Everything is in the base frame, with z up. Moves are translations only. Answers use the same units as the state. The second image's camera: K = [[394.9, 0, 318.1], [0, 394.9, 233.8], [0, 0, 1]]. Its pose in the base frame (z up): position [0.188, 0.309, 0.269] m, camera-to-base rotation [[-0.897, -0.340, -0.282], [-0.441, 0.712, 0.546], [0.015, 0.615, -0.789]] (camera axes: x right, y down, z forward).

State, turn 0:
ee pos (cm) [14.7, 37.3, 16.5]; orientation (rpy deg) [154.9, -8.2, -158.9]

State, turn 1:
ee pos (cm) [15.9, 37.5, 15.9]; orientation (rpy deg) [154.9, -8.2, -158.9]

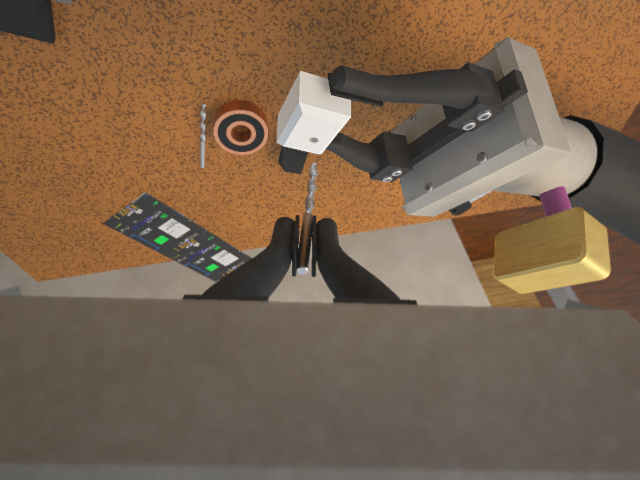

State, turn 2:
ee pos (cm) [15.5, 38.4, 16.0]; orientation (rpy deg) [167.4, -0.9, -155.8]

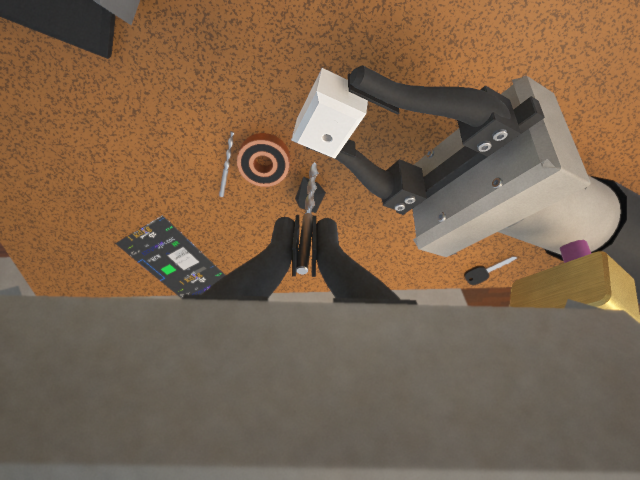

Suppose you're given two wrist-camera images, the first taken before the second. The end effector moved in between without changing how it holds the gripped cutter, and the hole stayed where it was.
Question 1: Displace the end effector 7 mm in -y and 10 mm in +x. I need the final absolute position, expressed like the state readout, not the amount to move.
[16.5, 37.7, 16.0]
